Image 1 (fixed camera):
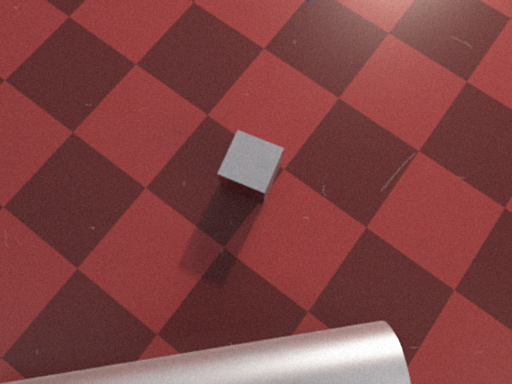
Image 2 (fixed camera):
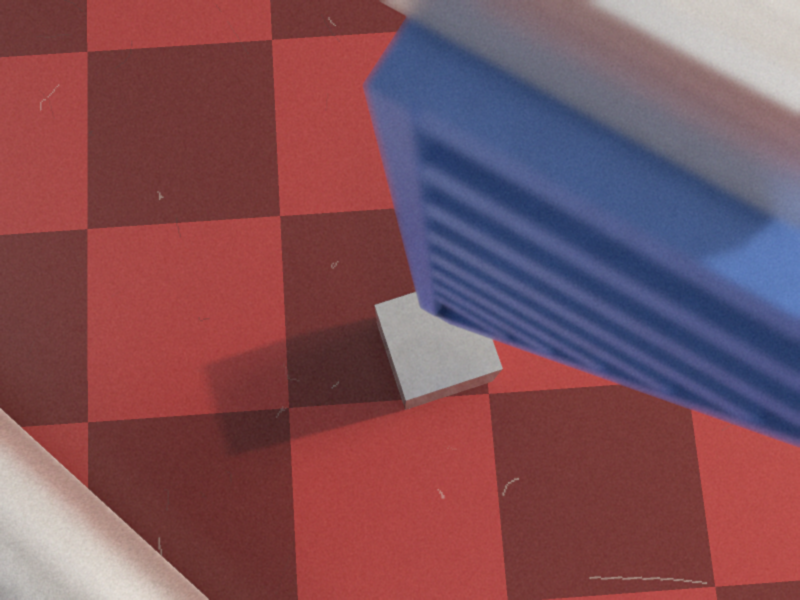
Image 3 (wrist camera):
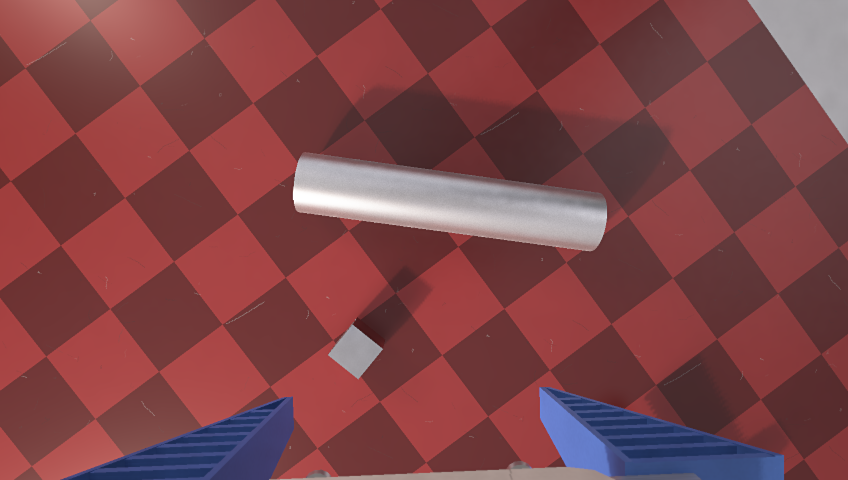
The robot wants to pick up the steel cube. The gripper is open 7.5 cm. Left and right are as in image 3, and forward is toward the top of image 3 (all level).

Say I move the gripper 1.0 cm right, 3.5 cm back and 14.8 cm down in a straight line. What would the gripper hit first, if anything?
The steel cube
